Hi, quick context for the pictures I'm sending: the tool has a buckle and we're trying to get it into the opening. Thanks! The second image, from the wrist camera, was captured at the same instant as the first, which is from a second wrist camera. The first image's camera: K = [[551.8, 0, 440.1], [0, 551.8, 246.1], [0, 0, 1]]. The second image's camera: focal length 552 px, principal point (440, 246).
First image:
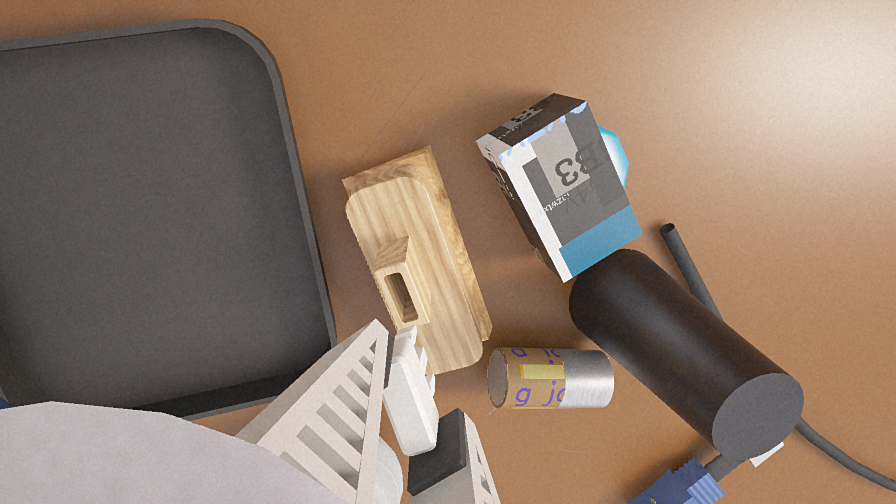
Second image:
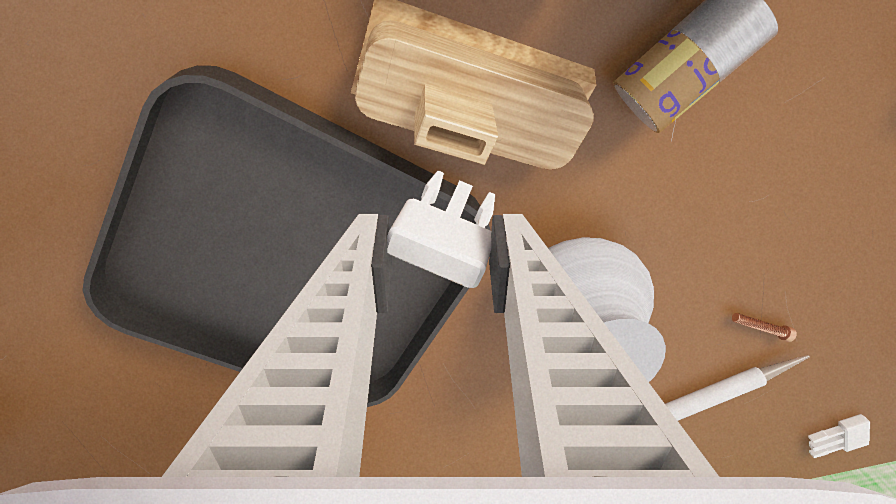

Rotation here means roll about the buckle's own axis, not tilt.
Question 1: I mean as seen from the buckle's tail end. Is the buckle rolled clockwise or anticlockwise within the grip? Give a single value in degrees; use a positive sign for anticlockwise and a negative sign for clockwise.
-19
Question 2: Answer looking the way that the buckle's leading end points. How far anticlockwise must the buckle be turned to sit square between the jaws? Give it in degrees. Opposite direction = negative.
19
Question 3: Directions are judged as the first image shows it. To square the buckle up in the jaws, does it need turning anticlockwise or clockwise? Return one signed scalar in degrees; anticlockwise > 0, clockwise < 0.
19
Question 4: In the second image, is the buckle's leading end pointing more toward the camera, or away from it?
away
